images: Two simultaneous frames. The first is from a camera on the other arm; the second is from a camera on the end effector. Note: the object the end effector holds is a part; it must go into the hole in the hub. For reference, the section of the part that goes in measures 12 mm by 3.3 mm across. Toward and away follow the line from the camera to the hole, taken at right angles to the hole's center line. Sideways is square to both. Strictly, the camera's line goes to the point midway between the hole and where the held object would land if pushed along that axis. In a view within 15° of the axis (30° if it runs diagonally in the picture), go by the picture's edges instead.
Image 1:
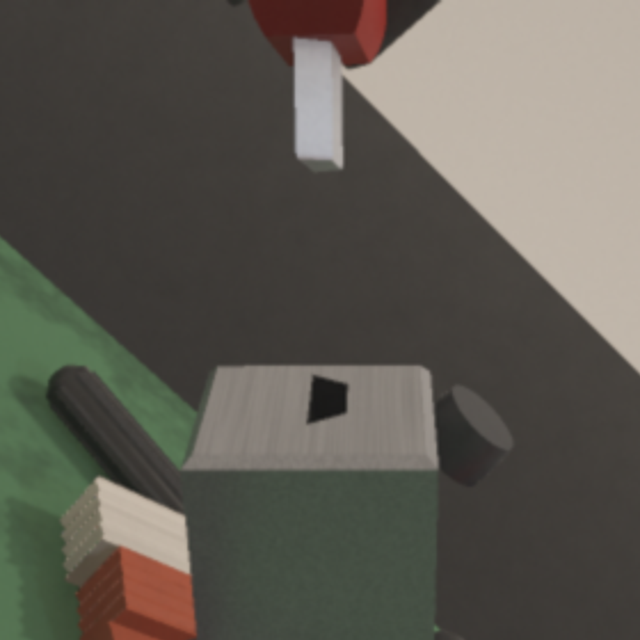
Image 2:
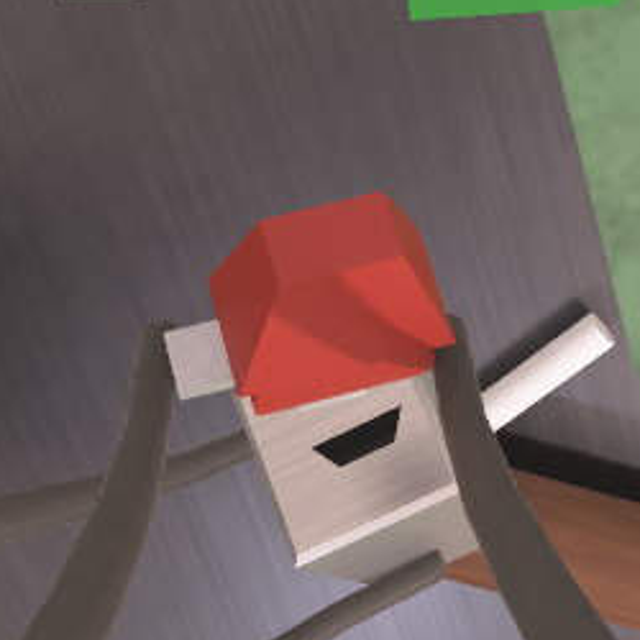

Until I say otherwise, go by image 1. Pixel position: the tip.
[321, 165]

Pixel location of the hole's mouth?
[328, 398]

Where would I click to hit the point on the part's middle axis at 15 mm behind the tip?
[319, 6]

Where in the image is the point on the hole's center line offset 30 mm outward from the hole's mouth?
[320, 109]

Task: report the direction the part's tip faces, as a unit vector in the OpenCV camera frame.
[0.01, 0.98, 0.19]

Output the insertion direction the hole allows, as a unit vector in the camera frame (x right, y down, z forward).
[0.00, 0.85, 0.53]

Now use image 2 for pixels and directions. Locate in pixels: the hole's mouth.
[361, 440]

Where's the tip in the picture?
[329, 390]

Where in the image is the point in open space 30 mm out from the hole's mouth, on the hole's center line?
[279, 397]

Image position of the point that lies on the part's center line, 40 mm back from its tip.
[331, 239]

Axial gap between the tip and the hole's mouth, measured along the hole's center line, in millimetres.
23.7 mm

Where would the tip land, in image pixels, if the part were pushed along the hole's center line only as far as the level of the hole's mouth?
[388, 426]

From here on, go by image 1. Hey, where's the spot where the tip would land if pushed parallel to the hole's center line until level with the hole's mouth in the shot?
[327, 383]

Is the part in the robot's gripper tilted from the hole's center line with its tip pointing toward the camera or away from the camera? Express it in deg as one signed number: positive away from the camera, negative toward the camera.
-21

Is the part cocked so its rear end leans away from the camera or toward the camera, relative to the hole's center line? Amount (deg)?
Away, 21 degrees

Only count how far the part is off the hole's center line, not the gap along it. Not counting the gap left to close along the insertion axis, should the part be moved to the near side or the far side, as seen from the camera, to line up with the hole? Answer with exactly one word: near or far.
near

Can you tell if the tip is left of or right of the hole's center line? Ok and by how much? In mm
0.0 mm
